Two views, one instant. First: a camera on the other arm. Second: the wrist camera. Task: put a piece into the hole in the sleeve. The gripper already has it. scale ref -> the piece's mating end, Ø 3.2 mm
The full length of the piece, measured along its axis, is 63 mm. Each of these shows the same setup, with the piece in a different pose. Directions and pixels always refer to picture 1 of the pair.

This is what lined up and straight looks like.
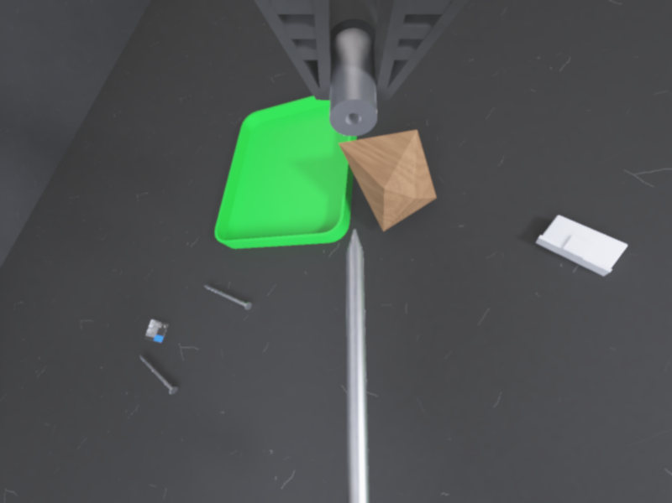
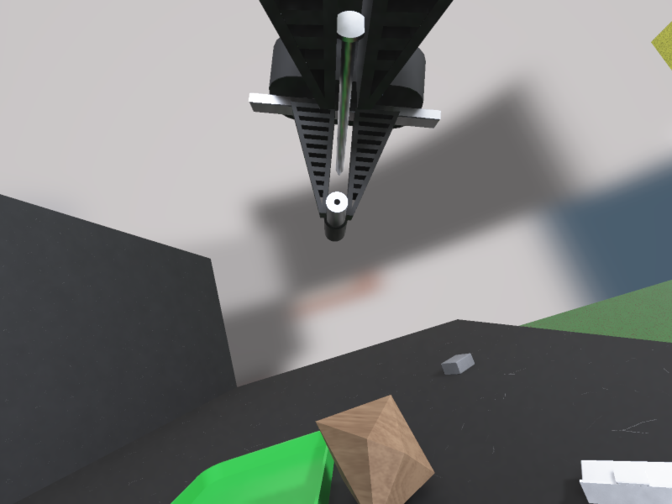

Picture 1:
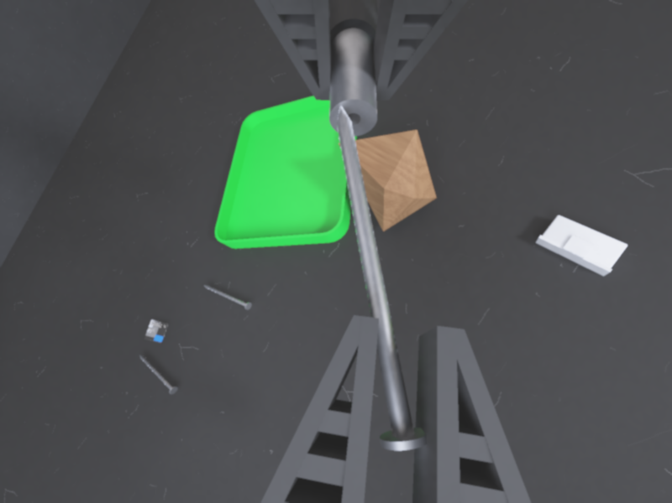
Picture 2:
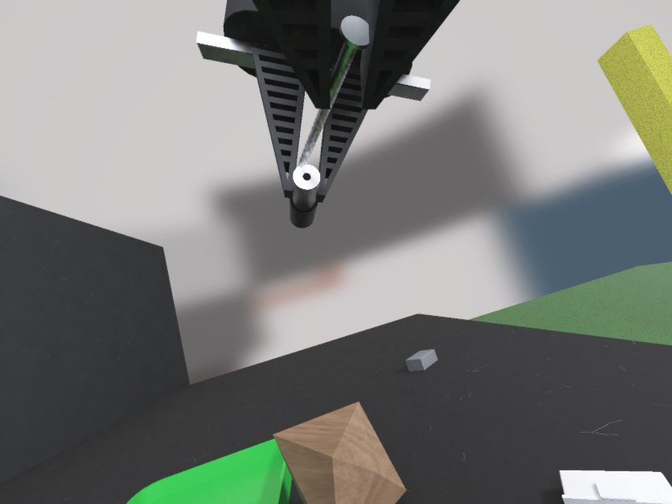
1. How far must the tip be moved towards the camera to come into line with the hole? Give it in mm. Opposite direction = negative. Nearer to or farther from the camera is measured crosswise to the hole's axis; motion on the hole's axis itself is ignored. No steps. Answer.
-3.8
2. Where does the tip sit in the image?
(340, 106)
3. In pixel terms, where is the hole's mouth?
(353, 119)
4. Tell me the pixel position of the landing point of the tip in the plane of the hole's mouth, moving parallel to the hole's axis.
(340, 106)
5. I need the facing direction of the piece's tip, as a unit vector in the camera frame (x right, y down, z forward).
[-0.14, -0.93, 0.34]
